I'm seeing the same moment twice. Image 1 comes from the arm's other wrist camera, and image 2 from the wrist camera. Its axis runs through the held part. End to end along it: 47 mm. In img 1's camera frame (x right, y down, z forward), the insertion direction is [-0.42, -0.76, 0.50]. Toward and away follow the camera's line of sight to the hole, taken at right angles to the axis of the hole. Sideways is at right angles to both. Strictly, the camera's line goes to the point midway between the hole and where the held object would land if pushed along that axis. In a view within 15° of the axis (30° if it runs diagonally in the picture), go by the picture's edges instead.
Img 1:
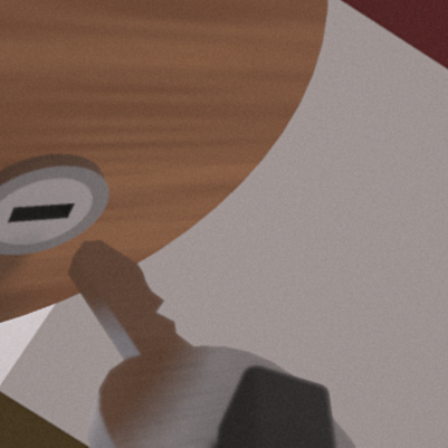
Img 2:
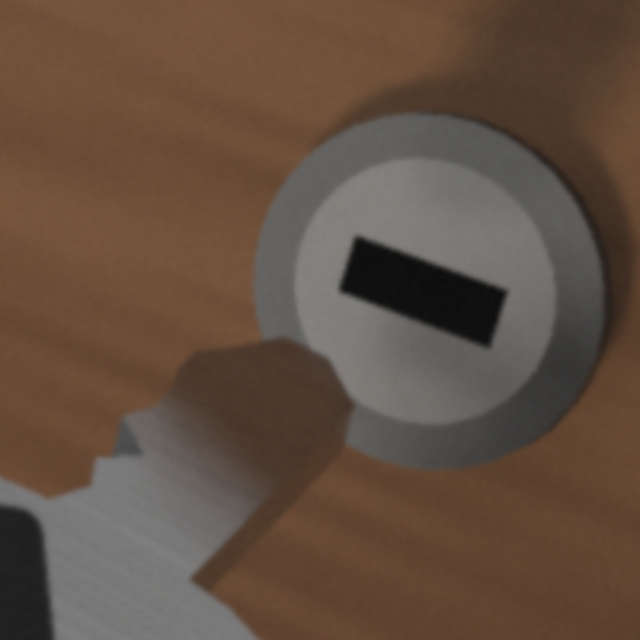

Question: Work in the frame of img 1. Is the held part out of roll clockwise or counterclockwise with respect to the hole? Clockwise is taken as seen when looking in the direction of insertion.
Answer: clockwise
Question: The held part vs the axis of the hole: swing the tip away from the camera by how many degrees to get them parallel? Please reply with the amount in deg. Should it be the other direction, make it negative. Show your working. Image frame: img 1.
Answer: If it were straight, the held part would be seen about 60° from end-on
It's seen about 45° from end-on
Its tail end leans 60 - 45 = 15° toward the camera, so its tip points away from the camera
=> -15
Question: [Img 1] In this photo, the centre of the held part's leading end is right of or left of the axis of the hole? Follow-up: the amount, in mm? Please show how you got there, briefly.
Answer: Tip at (89, 249), hole at (41, 212)
Gap along the axis ≈ 9.5 mm
Pushed straight in, it lands at (66, 191)
Its miss has a component of 31.0 px right
Scale that way ≈ 7.77 px/mm
Offset = 31.0 / 7.77 = 4.0 mm
=> 4.0 mm right
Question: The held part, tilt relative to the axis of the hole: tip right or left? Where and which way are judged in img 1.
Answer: left
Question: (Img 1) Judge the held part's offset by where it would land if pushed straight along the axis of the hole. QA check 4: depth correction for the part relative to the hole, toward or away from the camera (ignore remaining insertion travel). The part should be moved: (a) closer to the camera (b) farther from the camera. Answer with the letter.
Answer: b
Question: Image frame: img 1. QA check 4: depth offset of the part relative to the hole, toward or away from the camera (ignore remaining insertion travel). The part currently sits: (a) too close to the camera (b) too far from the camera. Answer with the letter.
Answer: a
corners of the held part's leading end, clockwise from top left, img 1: (84, 240), (101, 240), (95, 257), (78, 258)
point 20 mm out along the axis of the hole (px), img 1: (90, 341)
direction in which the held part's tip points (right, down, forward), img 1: [-0.53, -0.53, 0.66]
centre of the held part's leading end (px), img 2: (300, 369)
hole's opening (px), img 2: (421, 290)
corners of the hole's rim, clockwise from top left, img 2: (355, 234), (508, 290), (490, 349), (337, 291)
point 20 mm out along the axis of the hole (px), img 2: (293, 326)
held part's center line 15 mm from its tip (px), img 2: (161, 500)
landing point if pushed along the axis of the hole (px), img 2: (359, 349)
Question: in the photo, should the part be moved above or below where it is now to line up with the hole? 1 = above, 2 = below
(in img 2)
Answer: 1
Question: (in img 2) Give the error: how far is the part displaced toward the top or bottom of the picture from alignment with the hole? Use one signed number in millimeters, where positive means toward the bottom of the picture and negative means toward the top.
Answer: +2.0 mm
